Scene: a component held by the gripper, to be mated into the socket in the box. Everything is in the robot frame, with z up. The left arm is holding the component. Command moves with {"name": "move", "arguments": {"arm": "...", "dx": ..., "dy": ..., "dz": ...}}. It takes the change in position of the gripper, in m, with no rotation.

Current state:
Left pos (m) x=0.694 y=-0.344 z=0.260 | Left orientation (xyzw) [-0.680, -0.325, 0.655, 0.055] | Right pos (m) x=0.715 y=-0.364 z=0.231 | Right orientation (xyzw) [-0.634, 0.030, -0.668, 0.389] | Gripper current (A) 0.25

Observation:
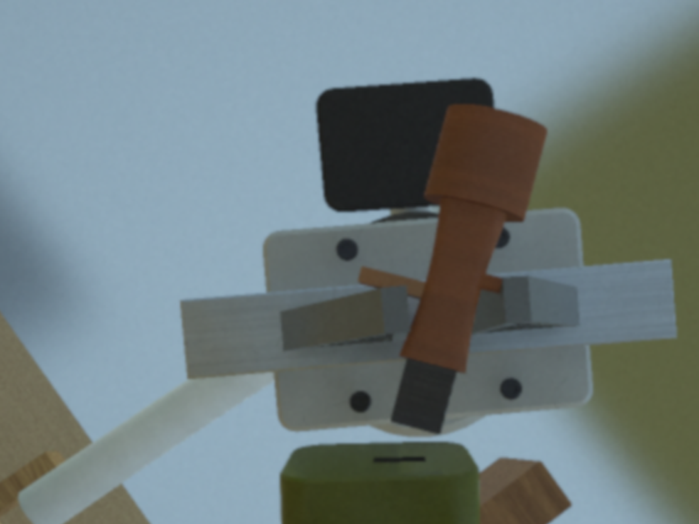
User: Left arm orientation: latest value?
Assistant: [-0.680, -0.325, 0.655, 0.055]
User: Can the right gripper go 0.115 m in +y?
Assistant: {"name": "move", "arguments": {"arm": "right", "dx": 0.000, "dy": 0.115, "dz": 0.000}}
